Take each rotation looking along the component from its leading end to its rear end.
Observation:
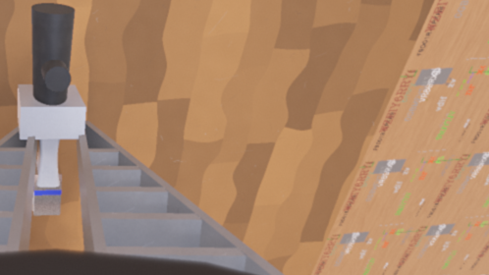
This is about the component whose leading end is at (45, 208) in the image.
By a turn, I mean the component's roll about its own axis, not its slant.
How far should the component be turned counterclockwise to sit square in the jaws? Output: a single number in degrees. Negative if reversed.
7
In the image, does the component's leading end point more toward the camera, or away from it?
Away
